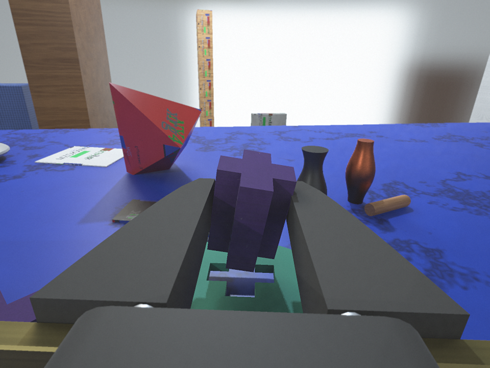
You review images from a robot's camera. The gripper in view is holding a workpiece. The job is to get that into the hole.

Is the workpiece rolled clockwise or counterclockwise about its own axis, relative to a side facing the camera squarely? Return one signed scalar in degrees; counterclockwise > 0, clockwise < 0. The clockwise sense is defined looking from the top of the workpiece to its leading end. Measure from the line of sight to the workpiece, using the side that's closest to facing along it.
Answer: 5

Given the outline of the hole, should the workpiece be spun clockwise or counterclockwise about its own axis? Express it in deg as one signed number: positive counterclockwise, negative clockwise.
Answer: 0

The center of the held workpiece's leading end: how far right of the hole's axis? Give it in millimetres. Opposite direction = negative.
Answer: -0.2

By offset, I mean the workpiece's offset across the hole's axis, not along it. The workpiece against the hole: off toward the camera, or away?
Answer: away

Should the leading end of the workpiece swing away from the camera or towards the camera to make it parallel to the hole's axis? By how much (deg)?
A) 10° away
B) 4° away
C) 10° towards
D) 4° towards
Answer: C

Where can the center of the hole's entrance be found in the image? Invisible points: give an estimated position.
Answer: [241, 272]

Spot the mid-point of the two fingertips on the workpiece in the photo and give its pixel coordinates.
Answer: [250, 192]

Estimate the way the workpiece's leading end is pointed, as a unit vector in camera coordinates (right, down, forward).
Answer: [-0.15, 0.84, 0.52]

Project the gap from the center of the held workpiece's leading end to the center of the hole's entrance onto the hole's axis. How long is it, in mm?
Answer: 12.2 mm

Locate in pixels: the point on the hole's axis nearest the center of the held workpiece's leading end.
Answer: [241, 248]

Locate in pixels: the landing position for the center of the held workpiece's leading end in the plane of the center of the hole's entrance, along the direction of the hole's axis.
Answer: [241, 268]
